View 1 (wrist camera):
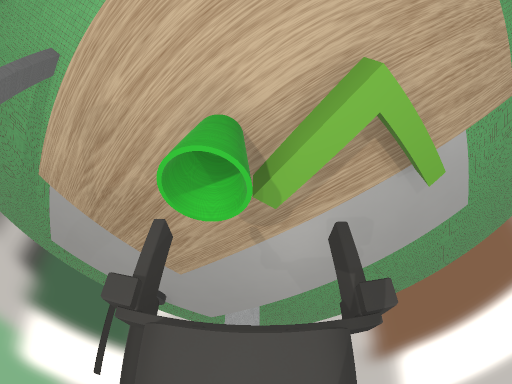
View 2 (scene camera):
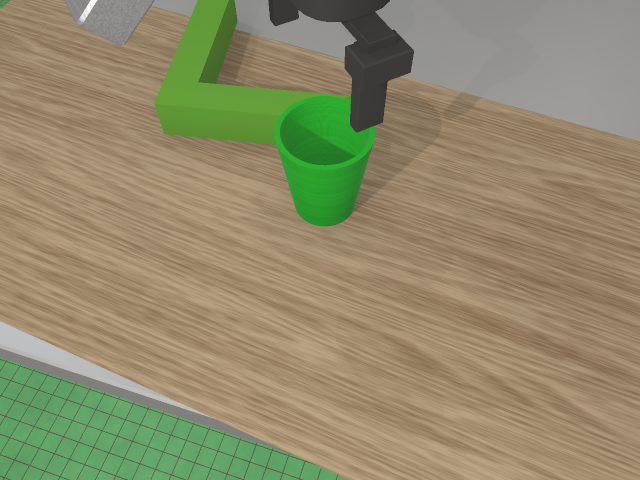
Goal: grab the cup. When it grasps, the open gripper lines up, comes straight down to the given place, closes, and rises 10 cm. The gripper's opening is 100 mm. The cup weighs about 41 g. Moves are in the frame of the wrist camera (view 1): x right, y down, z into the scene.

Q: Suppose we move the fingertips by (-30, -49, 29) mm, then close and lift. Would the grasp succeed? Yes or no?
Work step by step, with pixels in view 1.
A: Open fingertips: (150, 158) and (277, 157)
Their height above the table: 38 mm
Way in: clear.
The fingers overlap it by 34 mm from their tips.
Width at the pads: 61 mm
Once gripped, the pads press on it head-on.
Weight: about 41 g
Center of mass: (212, 156), 2 mm horizontally from the middle of where it's gripped
The pads can hold that.
Answer: Yes
